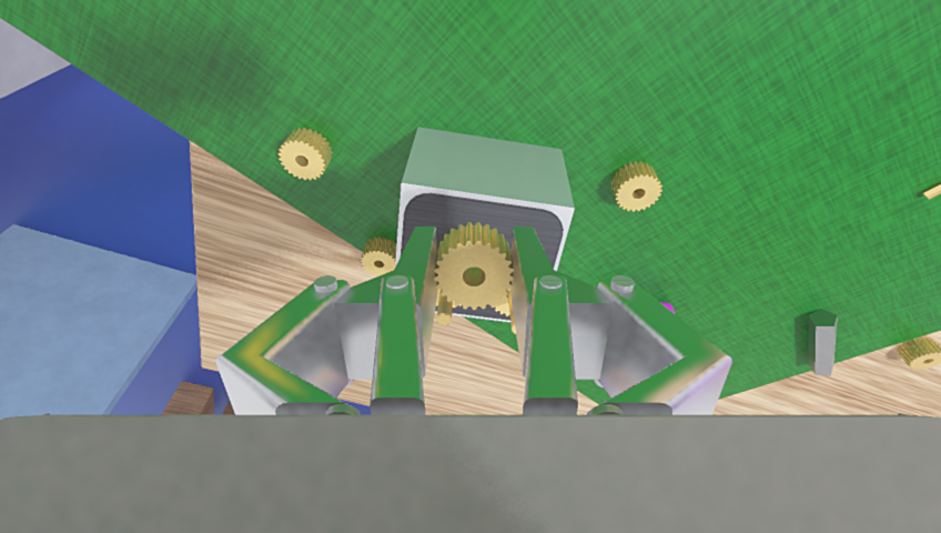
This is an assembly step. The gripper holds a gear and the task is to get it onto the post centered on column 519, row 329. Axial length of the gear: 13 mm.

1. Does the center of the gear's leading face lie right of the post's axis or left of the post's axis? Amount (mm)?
Left, 12.9 mm
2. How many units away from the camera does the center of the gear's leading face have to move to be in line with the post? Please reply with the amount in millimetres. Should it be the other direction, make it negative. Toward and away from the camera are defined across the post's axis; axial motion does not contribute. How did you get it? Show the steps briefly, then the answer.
Leading end at (474, 255), post at (519, 329)
Gap along the axis ≈ 12.4 mm
Pushed straight on, it lands at (474, 238)
Its miss has a component of 94.8 px toward the camera
Scale that way ≈ 2.39 px/mm
Offset = 94.8 / 2.39 = 39.7 mm
=> 39.7
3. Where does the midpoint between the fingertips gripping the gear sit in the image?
(474, 258)
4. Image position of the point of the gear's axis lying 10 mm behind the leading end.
(474, 272)
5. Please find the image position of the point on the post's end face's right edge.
(525, 328)
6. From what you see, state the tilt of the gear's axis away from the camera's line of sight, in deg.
28°
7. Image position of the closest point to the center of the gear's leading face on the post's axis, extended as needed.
(522, 351)
